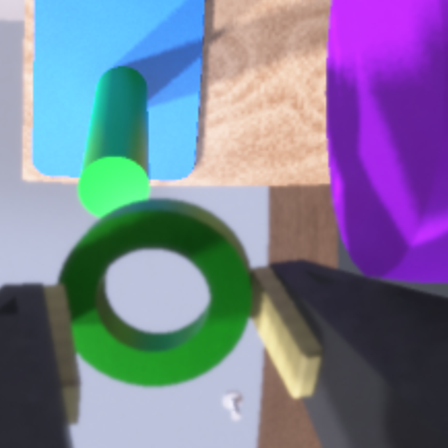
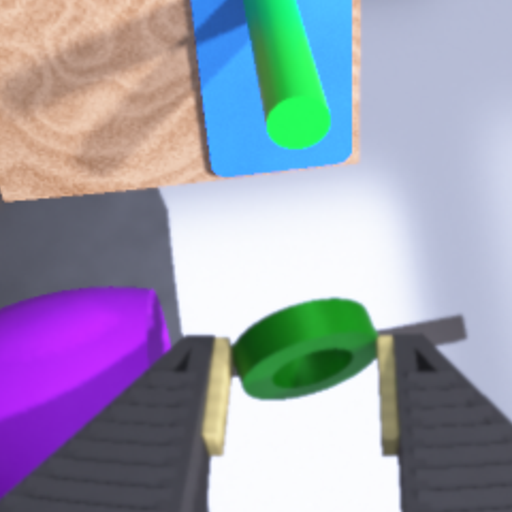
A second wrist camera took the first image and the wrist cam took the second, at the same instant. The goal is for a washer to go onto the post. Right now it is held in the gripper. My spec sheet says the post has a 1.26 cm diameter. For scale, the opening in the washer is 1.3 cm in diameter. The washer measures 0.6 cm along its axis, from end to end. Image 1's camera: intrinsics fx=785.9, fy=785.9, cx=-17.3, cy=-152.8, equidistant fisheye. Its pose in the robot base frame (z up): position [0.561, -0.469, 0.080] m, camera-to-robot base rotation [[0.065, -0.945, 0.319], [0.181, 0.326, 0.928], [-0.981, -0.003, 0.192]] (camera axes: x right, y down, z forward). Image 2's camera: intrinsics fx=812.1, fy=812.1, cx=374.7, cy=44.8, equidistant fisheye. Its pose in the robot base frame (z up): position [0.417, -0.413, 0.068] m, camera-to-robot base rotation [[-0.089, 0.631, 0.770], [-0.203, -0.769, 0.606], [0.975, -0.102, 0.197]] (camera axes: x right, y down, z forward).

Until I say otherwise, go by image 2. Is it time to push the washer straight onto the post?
Not yet. Swing the washer's rear end 7° left and 14° closer to the camera, pivoting on its leading end. Move the washer 7.7 mm right and 7.1 mm closer to the camera. Then push it straight on.
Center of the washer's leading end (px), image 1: (158, 284)
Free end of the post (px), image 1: (113, 188)
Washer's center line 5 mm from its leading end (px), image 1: (153, 298)
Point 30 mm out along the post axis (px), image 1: (104, 276)
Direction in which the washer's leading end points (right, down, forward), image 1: [0.33, 0.21, 0.92]
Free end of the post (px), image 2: (298, 123)
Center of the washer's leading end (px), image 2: (300, 334)
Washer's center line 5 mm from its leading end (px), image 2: (310, 361)
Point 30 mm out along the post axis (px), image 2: (326, 231)
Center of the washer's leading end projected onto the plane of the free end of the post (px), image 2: (265, 159)
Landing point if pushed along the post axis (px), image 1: (155, 149)
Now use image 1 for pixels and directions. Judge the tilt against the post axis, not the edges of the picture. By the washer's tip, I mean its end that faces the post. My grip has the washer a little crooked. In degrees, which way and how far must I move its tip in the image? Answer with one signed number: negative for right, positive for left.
8°
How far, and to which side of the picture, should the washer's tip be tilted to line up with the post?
8° to the left
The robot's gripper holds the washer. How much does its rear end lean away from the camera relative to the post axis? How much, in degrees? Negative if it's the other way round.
-13
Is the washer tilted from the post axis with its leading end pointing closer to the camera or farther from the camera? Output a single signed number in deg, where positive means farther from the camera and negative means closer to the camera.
13
